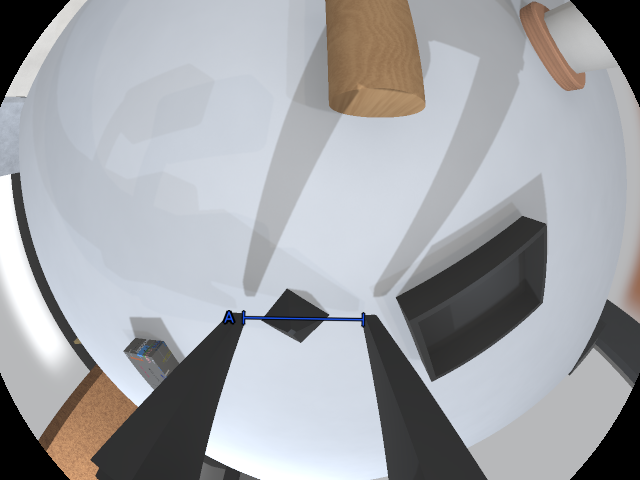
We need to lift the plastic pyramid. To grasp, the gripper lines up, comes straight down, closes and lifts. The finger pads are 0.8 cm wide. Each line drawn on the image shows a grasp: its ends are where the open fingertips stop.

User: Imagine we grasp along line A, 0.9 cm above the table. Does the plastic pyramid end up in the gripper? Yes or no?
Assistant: No
